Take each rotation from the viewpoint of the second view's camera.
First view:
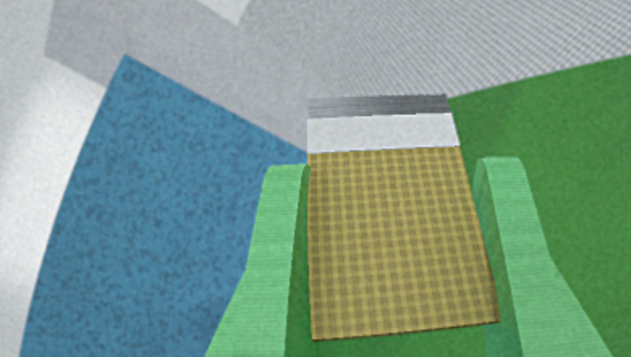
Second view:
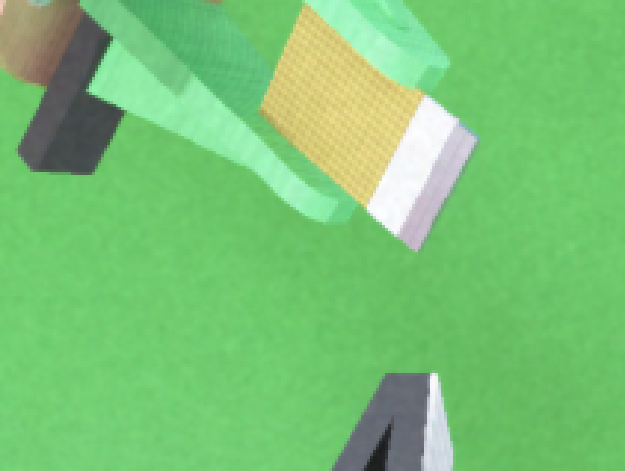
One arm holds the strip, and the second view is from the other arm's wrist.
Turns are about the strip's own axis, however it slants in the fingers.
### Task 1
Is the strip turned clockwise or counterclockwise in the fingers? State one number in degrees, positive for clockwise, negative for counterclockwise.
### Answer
-4
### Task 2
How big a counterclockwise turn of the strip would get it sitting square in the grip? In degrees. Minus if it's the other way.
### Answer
-4
